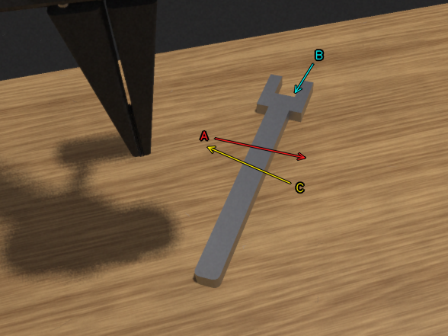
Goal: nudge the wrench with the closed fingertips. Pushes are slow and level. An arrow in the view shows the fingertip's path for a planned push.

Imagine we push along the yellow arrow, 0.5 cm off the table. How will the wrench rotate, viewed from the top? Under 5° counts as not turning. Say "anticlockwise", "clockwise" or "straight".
clockwise
